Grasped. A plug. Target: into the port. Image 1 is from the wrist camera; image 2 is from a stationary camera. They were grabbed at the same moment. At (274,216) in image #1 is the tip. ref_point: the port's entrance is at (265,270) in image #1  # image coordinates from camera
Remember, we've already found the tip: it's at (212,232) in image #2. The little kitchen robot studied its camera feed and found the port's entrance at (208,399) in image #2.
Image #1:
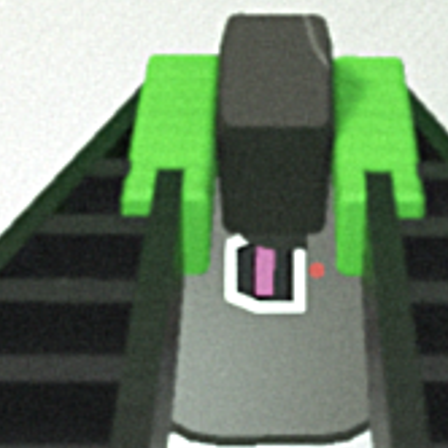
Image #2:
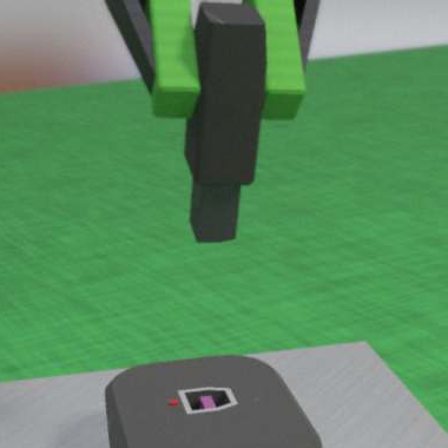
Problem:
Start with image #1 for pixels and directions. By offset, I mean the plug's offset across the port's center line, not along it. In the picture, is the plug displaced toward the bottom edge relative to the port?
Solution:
No
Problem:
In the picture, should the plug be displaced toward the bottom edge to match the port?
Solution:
Yes
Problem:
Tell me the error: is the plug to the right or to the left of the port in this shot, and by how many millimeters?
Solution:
To the left, 1.8 millimeters
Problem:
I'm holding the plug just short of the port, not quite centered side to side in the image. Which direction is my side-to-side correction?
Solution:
Rightward.
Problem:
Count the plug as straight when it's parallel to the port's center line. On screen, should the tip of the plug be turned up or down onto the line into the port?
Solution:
up
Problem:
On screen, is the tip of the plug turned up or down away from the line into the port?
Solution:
down
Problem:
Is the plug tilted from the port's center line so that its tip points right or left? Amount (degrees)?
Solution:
right, 5 degrees
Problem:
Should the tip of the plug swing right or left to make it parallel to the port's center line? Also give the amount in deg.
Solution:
left, 5 degrees
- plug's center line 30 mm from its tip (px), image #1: (275,108)
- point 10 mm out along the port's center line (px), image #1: (271,263)
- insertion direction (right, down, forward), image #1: [-0.14, 0.24, 0.96]
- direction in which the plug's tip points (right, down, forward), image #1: [-0.06, 0.44, 0.90]
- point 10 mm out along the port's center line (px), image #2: (205,352)
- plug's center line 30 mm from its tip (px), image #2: (227,67)
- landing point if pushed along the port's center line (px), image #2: (220,404)
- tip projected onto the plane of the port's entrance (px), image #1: (252,247)
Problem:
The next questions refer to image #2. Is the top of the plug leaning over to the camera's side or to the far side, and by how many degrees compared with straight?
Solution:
To the camera's side, 11 degrees.
